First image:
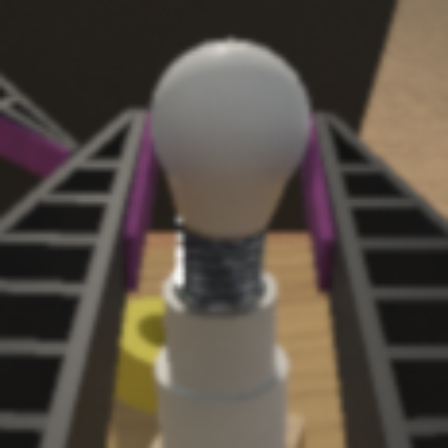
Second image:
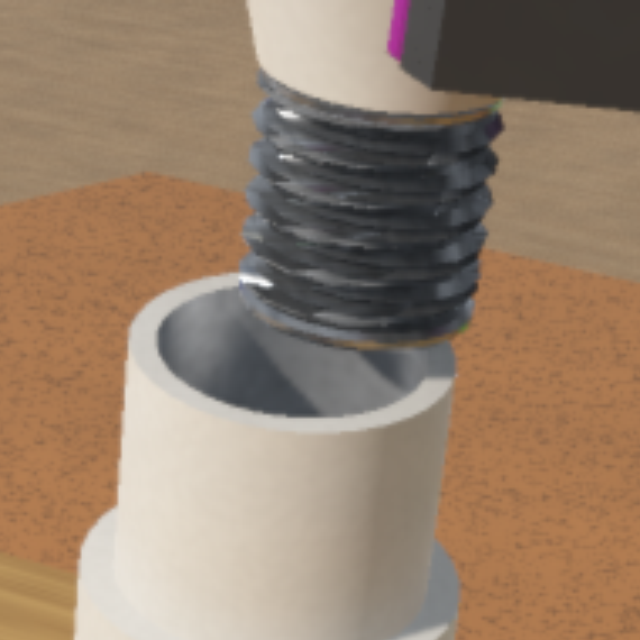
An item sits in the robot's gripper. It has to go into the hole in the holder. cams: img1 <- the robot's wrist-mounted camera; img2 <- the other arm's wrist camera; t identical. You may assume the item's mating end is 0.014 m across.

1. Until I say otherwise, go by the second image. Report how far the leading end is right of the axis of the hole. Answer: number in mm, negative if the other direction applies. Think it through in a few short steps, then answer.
Leading end at (355, 306), hole at (293, 349)
Gap along the axis ≈ 2.0 mm
Pushed straight in, it lands at (351, 338)
Its miss has a component of 57.1 px right
Scale that way ≈ 17.56 px/mm
Offset = 57.1 / 17.56 = 3.3 mm
So: +3.3
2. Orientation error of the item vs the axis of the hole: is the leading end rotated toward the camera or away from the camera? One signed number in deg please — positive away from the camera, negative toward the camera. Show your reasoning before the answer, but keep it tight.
Leading end at (355, 306)
10 mm back along its center line: (376, 138)
If it were straight, that would be at (373, 144)
The difference has a component of 7.2 px away from the camera
At about 7.83 px/mm, that's 7.2 / 7.83 = 0.9 mm
Its back end leans asin(0.9 / 10) = 5° that way, so its leading end points toward the camera
So: -5
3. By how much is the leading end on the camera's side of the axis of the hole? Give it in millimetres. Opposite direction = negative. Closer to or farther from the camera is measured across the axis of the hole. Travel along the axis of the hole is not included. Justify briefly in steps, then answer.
The second image: leading end at (355, 306), hole at (293, 349)
The first image: leading end at (219, 289), hole at (219, 288)
Let g be the gap along the axis, d the offset away from the second image's camera, and s the offset to the right in the second image
s ≈ 3.3 mm
In the second image it looks 2.7 mm out along the axis: 0.88 g + 0.48 d = 2.7
In the first image it looks -0.1 mm across the axis (right is positive): 0.83 d - 0.56 s = -0.1
Solving: g = 1.9 mm, d = 2.1 mm
So: -2.1
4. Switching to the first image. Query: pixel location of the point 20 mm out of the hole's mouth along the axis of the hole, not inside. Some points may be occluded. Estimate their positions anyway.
(217, 175)
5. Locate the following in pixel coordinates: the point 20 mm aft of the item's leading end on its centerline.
(226, 177)
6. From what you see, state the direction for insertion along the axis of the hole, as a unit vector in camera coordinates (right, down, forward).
[-0.01, 0.94, 0.35]
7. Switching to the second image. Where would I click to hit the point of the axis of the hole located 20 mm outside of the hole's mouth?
(326, 16)
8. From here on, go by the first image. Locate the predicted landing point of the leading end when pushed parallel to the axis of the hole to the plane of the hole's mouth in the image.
(219, 300)
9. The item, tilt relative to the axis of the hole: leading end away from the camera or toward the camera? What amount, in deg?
away, 4 degrees
